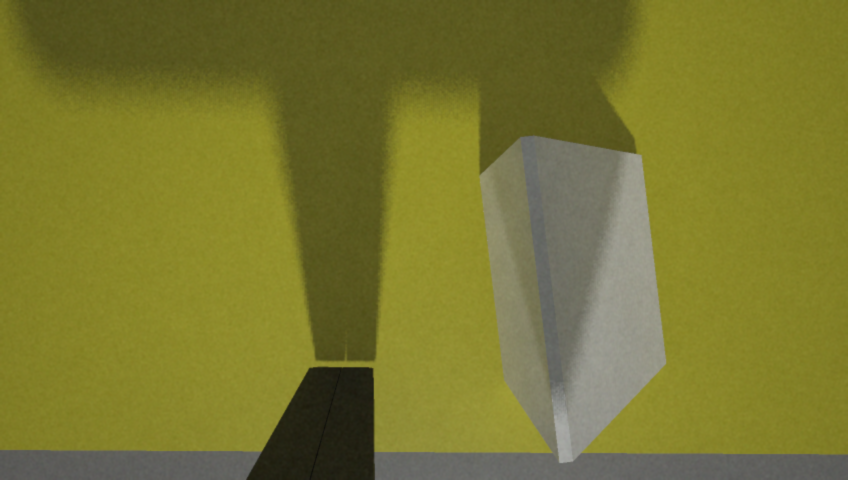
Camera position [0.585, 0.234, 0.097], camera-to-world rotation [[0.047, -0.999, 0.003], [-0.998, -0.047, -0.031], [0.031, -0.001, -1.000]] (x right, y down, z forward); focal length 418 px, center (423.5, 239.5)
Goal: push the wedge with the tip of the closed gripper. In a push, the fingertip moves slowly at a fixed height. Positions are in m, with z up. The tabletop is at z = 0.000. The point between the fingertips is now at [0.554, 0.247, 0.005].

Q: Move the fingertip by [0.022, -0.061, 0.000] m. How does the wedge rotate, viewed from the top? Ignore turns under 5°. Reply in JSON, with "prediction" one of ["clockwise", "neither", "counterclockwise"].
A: {"prediction": "counterclockwise"}

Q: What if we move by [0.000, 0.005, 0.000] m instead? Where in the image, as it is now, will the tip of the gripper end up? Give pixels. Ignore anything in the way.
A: [318, 376]
